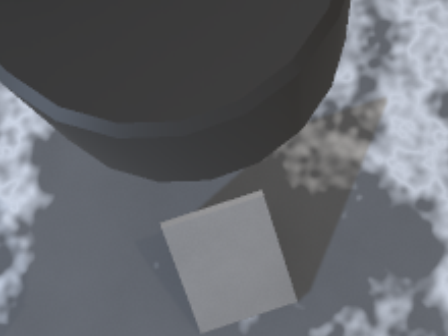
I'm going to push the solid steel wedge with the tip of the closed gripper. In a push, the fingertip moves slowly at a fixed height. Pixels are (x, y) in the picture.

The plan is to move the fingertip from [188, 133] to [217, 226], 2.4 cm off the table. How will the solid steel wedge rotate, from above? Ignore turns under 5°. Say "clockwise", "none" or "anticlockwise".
none
